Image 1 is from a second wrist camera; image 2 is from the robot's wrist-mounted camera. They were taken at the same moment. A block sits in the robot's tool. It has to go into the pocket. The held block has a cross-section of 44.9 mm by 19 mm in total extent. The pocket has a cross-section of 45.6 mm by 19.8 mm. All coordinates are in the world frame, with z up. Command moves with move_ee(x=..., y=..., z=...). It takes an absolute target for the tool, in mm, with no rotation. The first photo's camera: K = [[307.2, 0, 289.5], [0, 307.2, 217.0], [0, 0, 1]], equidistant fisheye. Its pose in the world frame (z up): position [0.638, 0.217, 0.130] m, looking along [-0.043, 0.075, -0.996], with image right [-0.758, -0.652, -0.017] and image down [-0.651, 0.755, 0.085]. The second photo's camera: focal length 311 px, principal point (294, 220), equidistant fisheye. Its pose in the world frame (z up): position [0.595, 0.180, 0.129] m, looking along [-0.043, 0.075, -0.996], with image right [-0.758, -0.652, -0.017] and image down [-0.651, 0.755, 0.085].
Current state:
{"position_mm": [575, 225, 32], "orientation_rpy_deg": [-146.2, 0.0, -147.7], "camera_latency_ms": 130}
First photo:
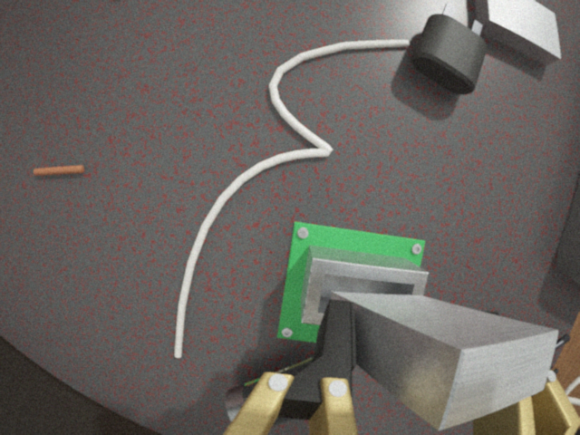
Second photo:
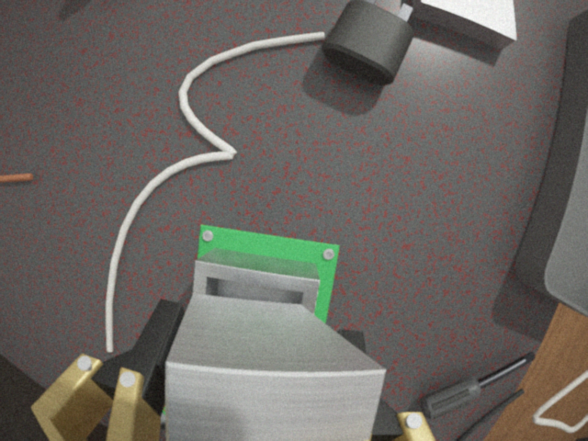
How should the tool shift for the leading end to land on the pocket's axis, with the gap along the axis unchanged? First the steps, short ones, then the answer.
Now at [575, 225, 32]
Move by [1, -1, 0]
x: 575 + 1 = 576
y: 225 - 1 = 224
z: 32 + 0 = 32
Answer: move_ee(x=576, y=224, z=32)
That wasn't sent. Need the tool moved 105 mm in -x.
move_ee(x=470, y=225, z=32)
